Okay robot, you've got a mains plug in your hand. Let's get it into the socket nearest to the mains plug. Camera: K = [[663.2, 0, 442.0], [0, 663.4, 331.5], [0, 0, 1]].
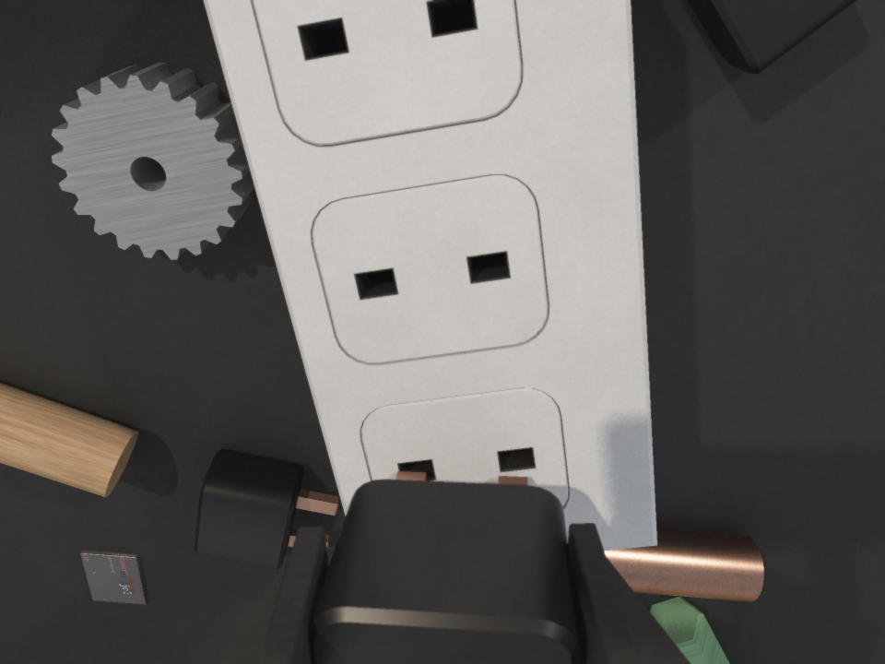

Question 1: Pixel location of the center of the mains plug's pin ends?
(462, 480)
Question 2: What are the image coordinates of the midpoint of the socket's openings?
(466, 465)
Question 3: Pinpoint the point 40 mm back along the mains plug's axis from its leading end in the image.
(446, 628)
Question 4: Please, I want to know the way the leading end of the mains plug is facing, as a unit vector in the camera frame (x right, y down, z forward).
[0.09, -0.41, 0.91]
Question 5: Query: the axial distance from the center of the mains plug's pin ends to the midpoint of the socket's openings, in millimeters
1 mm
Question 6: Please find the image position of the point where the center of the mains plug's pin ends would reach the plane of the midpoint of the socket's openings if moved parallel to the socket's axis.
(462, 477)
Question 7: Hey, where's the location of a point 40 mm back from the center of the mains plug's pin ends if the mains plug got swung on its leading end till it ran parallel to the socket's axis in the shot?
(460, 627)
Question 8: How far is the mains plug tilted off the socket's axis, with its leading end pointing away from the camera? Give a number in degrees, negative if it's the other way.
-1
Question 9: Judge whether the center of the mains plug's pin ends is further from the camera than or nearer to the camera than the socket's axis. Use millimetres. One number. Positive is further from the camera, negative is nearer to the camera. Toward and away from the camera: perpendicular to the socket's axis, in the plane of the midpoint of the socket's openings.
3
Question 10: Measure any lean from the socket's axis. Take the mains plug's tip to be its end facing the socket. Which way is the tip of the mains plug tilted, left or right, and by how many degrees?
Right, 3 degrees
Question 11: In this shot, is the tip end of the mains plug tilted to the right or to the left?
It's tilted to the right.
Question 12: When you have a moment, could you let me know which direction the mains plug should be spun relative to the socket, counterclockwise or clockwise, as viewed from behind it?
Counterclockwise
